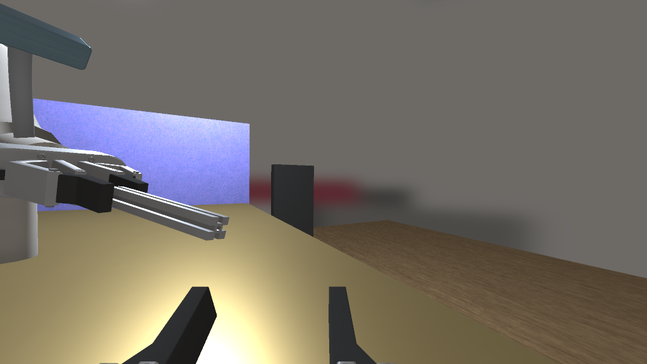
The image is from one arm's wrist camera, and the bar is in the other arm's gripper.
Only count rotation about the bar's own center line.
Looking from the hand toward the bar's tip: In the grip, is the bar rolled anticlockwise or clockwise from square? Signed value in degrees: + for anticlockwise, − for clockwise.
9

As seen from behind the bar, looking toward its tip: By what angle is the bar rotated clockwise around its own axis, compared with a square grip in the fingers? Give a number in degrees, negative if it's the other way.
-9

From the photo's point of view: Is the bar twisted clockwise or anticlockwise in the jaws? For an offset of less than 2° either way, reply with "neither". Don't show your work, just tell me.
Clockwise

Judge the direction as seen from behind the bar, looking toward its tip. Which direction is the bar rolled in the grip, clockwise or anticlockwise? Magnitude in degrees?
Anticlockwise, 9°
